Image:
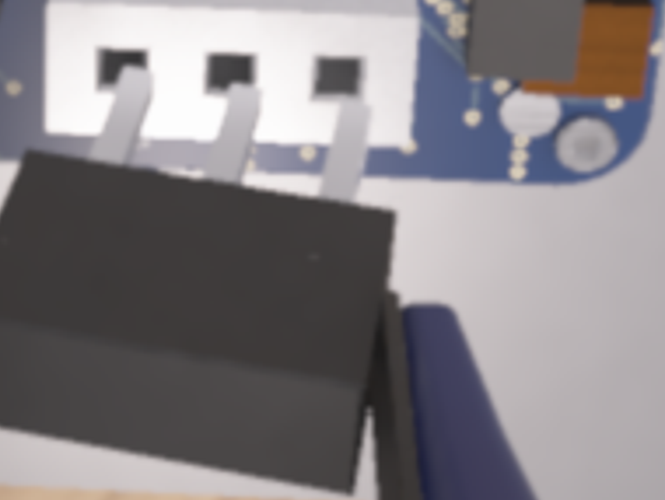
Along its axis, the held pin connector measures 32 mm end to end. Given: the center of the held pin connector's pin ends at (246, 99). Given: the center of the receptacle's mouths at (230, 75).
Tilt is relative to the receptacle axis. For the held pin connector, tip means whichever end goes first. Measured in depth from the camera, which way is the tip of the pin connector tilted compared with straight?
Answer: Toward the camera
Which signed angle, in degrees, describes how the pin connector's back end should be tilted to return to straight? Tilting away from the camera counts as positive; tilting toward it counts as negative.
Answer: -3°
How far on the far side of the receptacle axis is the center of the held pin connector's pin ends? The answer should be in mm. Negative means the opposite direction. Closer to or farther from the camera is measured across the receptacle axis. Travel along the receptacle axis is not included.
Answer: 0.2
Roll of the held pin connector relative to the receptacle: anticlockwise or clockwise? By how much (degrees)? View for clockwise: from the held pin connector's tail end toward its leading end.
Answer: 1 deg clockwise
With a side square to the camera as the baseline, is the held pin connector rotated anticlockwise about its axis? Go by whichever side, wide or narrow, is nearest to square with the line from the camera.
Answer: yes
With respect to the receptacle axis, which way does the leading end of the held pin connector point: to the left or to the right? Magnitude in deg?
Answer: 10 deg right
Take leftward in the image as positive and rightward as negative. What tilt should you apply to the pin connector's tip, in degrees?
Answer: 10°
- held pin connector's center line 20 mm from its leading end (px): (192, 278)
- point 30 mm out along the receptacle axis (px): (227, 336)
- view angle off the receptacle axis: 32 deg
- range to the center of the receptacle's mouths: 16.2 cm
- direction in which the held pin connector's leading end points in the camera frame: [0.23, -0.45, 0.86]
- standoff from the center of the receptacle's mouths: 2.9 mm
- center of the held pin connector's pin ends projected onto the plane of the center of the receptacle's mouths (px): (246, 77)
